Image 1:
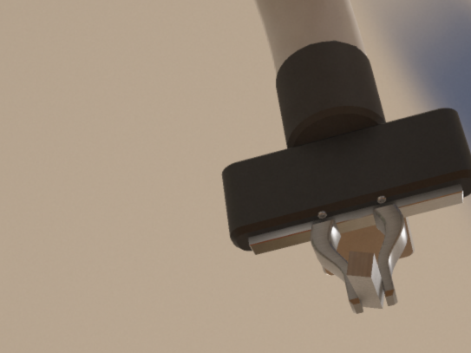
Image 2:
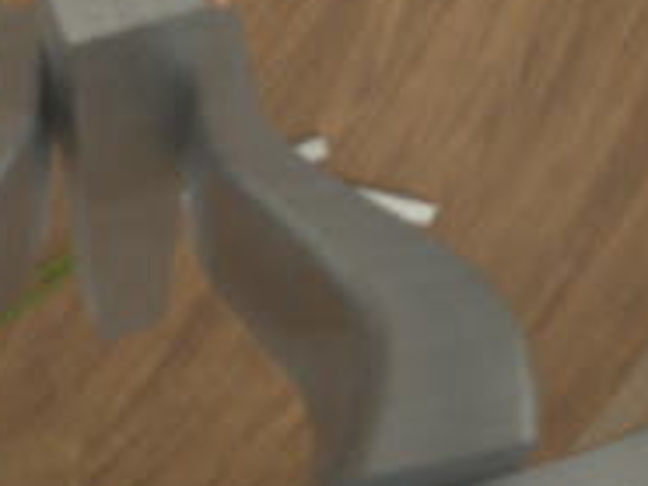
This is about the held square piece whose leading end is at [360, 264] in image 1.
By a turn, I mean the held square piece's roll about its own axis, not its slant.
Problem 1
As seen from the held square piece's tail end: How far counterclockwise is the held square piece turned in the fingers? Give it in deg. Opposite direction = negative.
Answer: 20

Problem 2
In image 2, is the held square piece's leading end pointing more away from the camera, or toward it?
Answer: Away

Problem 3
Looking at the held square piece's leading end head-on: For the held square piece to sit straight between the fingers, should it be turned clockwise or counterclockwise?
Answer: Counterclockwise
